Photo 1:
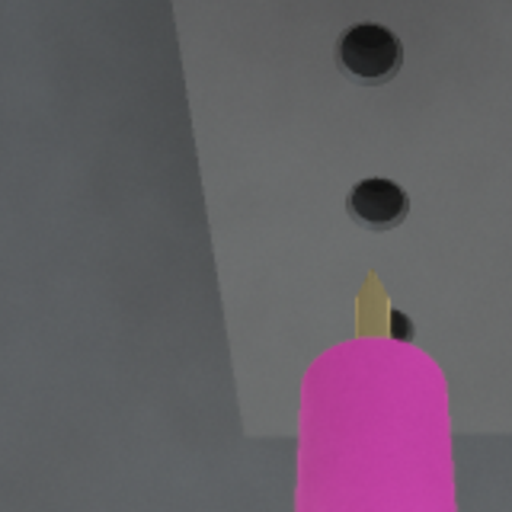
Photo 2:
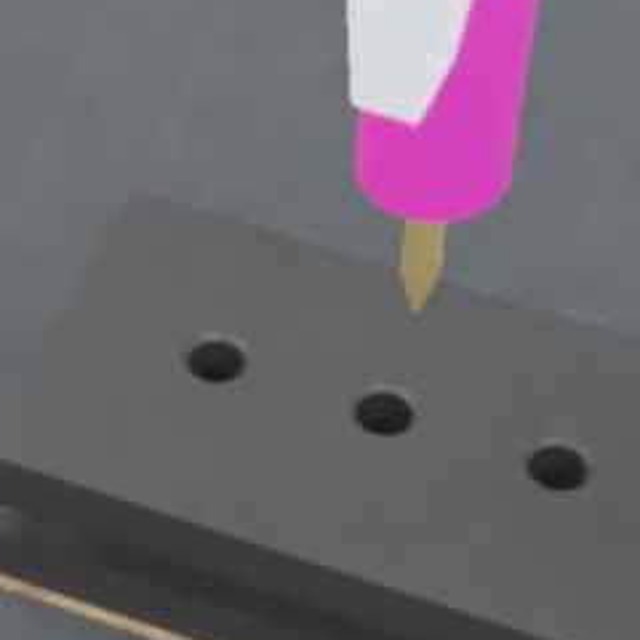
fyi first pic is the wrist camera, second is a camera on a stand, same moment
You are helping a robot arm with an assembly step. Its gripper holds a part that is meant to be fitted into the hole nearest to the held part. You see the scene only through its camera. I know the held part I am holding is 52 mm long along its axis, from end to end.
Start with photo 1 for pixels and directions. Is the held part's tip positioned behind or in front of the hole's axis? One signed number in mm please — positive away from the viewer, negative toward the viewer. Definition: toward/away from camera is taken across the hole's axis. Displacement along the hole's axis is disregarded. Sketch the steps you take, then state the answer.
Photo 1: leading end at [371, 271], hole at [377, 204]
Photo 2: leading end at [414, 311], hole at [384, 409]
Let g be the gap along the axis, d the offset away from photo 1's camera, and s the offset to the right in photo 1
s ≈ -0.2 mm
In photo 1 it looks 5.3 mm out along the axis: 0.55 g + 0.83 d = 5.3
In photo 2 it looks 1.3 mm across the axis (right is positive): -0.95 d - 0.32 s = 1.3
Solving: g = 11.6 mm, d = -1.3 mm
So: -1.3
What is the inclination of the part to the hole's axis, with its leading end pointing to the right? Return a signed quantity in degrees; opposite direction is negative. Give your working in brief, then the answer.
Leading end at [371, 271]
20 mm back along its center line: [374, 438]
If it were straight, that would be at [363, 438]
The difference has a component of 10.8 px to the right
At about 14.01 px/mm, that's 10.8 / 14.01 = 0.8 mm
Its back end leans asin(0.8 / 20) = 2° that way, so its leading end points to the left
So: -2
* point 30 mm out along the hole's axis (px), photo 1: [366, 436]
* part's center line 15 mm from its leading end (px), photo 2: [432, 169]
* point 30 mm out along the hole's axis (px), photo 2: [421, 123]
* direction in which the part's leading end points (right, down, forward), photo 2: [0.03, 0.61, 0.79]
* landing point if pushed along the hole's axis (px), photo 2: [400, 413]
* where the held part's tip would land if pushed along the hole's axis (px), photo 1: [375, 192]
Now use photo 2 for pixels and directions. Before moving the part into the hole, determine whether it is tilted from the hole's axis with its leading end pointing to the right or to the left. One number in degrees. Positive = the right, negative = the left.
1
